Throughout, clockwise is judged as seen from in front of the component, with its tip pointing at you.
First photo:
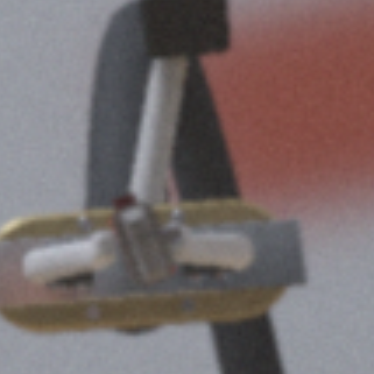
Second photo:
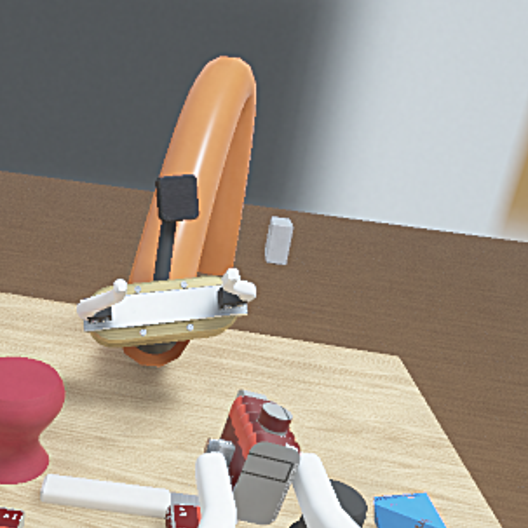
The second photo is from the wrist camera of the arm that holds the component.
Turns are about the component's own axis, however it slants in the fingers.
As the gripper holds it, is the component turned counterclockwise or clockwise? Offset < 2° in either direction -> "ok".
Counterclockwise
